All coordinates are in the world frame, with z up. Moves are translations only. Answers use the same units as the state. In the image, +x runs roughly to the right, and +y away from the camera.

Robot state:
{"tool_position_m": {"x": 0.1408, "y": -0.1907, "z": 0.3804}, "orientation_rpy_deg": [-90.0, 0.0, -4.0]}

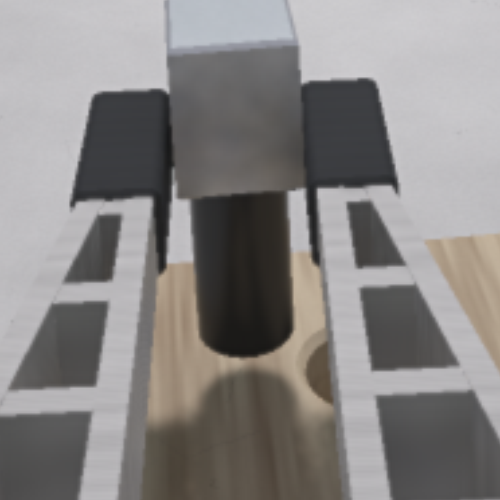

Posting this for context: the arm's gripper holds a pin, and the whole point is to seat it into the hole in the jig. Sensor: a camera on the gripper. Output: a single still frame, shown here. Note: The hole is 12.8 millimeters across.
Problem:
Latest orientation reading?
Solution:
[-90.0, 0.0, -4.0]
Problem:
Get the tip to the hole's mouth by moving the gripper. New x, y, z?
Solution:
{"x": 0.1534, "y": -0.1893, "z": 0.3731}
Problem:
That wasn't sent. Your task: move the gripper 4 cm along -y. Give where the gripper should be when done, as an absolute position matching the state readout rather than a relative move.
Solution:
{"x": 0.1408, "y": -0.2307, "z": 0.3804}
